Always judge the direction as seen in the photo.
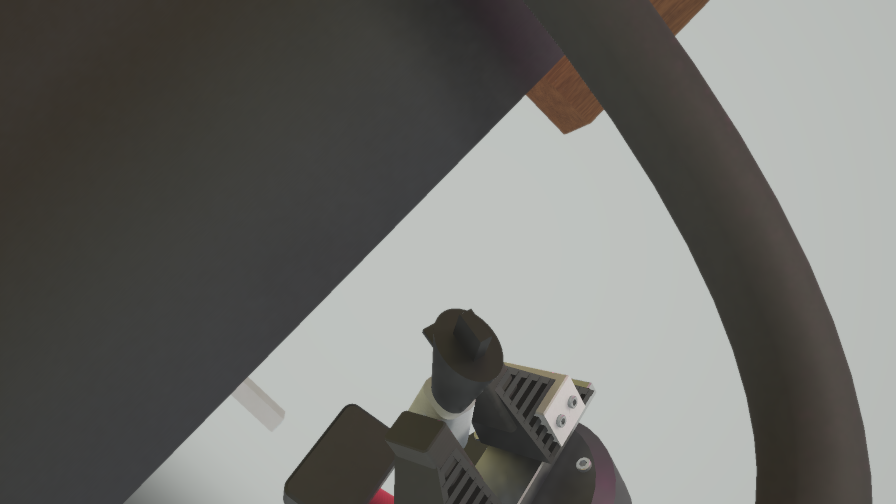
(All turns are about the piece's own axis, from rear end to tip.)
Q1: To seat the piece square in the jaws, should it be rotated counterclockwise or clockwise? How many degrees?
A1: 22.6° counterclockwise
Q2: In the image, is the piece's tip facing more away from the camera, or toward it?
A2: Toward
